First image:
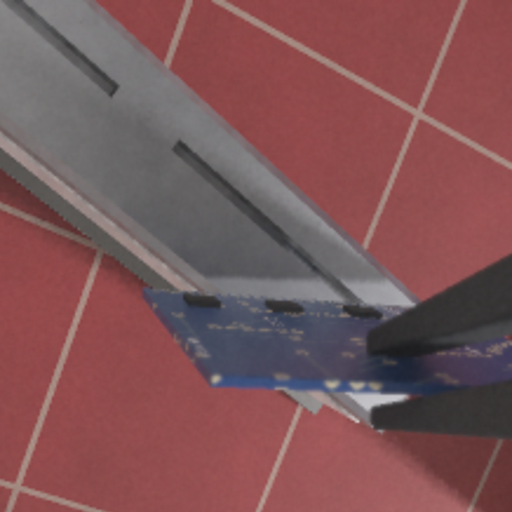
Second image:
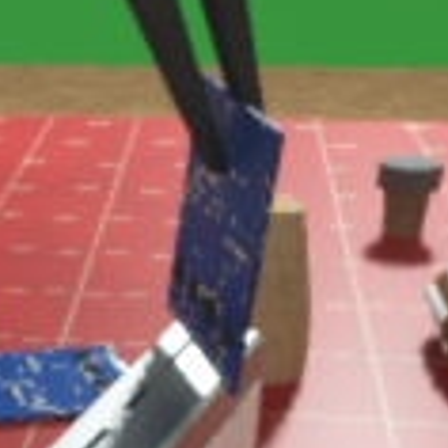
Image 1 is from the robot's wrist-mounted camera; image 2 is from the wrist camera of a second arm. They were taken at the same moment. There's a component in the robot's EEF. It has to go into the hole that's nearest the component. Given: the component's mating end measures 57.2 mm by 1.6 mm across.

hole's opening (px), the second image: [165, 367]
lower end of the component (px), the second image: [198, 348]
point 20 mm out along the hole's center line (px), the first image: [338, 263]
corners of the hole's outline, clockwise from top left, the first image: [180, 139], [411, 344], [404, 354], [172, 150]
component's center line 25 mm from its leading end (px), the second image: [213, 256]
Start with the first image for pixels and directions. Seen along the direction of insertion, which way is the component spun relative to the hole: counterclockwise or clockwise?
It's spun counterclockwise.
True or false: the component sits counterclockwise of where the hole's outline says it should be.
True.
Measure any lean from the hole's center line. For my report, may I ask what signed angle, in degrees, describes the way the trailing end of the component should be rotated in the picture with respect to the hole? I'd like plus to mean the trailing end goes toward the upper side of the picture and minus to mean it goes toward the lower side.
+4°
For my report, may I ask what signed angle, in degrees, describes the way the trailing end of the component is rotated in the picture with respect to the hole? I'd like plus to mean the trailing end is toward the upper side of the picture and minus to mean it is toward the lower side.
-4°
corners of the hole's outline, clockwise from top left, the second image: [194, 331], [203, 332], [130, 409], [121, 407]
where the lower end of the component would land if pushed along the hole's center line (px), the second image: [197, 367]
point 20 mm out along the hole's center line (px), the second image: [169, 294]
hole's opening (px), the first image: [300, 254]
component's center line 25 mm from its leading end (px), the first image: [340, 330]
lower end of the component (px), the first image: [300, 303]
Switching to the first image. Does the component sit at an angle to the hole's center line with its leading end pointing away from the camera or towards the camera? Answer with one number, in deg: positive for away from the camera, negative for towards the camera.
2
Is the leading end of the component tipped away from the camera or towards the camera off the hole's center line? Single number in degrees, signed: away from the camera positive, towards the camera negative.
2
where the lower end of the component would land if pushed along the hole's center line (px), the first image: [291, 300]
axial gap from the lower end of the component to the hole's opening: 5.1 mm
